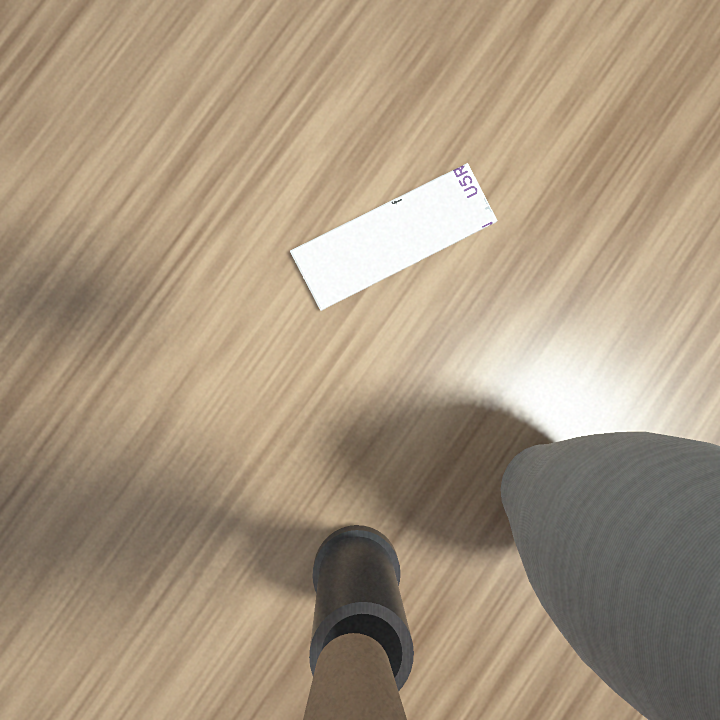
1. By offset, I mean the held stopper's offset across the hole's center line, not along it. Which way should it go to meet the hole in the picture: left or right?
Right
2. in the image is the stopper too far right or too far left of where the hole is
too far left
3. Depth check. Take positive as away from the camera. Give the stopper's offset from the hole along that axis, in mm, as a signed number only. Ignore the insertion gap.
-7.8
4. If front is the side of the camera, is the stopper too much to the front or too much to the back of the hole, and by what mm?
Too much to the front, 7.8 mm.
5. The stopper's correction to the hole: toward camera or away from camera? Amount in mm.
Away from camera, 7.8 mm.
